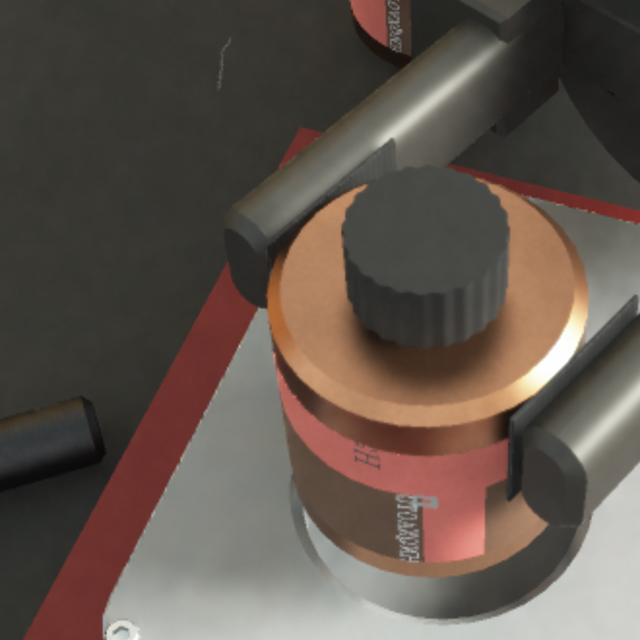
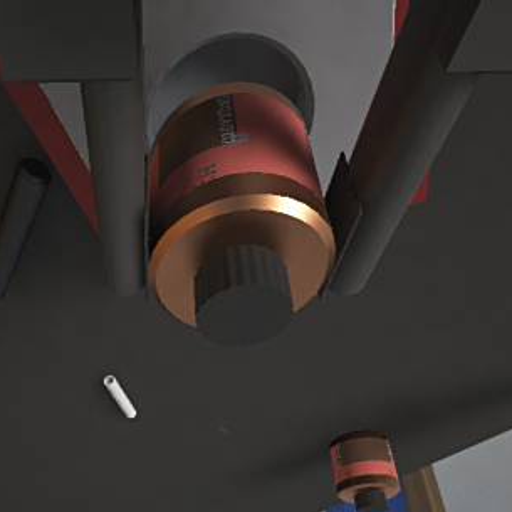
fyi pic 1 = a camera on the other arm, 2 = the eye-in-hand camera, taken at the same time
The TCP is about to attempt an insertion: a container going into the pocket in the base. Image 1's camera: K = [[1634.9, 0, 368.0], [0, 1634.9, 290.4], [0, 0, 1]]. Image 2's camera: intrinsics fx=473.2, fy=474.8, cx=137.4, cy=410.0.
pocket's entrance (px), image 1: (441, 485)
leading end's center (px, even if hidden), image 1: (431, 458)
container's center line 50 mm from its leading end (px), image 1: (426, 265)
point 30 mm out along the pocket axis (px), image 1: (439, 384)
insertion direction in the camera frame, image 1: [0.04, 0.61, 0.79]
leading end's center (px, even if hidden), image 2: (226, 161)
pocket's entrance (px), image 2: (225, 132)
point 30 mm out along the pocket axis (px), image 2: (233, 199)
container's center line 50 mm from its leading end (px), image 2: (240, 291)
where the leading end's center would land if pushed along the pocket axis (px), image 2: (223, 139)
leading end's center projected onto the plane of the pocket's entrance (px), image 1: (432, 492)

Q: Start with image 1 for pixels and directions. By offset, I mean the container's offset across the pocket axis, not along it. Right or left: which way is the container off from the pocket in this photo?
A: It's off to the left.

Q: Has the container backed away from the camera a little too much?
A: No

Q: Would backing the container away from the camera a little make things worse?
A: No

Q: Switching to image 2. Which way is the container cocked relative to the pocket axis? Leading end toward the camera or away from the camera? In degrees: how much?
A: 0 deg

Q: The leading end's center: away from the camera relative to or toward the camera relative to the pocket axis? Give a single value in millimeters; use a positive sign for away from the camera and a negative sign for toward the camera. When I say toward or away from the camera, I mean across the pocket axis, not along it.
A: 1.9

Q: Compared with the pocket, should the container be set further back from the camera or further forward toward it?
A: Further forward
